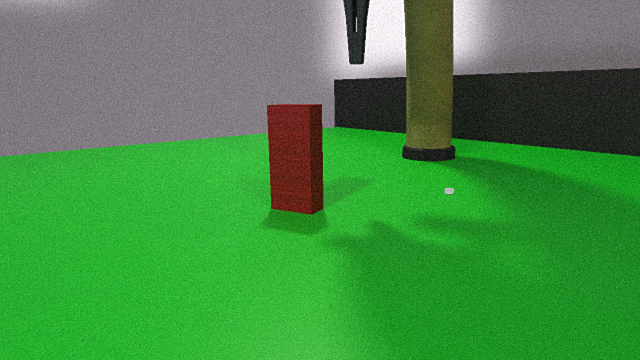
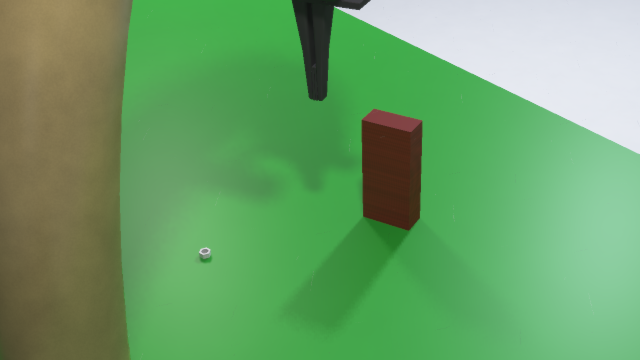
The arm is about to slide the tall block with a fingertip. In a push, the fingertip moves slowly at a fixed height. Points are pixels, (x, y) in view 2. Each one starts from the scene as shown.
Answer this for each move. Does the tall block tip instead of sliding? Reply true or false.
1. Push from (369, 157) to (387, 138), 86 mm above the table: true
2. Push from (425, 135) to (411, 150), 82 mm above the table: true
